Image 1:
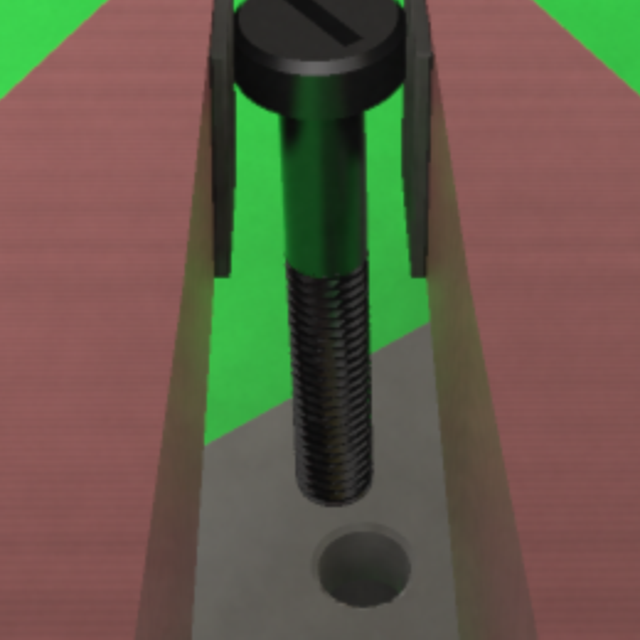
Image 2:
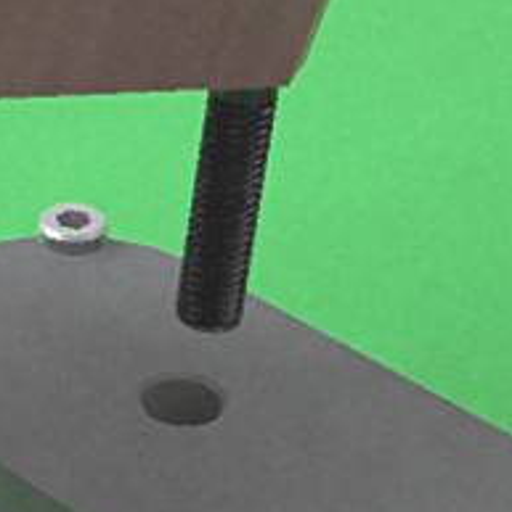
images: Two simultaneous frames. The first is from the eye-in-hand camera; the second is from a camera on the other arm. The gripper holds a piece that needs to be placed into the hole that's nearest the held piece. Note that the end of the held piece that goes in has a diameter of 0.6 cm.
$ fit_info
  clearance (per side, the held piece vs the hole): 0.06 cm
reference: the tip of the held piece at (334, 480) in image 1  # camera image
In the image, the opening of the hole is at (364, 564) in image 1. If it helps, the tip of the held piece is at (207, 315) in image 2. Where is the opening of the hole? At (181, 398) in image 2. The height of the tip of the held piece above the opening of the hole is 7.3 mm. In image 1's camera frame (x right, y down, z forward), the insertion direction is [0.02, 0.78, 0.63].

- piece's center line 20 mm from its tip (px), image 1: (327, 280)
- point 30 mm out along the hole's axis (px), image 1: (359, 288)
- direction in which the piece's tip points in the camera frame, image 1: [0.03, 0.81, 0.58]
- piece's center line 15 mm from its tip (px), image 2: (231, 168)
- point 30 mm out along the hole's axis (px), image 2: (205, 104)
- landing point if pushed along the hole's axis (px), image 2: (202, 383)
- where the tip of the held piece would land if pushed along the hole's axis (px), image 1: (336, 541)
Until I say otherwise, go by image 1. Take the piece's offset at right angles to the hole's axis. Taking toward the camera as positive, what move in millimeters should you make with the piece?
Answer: 2.3 mm
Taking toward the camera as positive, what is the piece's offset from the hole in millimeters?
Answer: -2.3 mm
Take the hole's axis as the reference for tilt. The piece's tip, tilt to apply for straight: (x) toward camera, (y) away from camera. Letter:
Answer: y
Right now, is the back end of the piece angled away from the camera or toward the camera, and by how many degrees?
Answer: Away from the camera, 4 degrees
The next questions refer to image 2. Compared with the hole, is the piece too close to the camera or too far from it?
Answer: Too far
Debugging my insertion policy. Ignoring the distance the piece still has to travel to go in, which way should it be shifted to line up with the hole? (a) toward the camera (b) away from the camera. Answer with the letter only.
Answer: a
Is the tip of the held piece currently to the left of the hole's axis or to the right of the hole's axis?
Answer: right
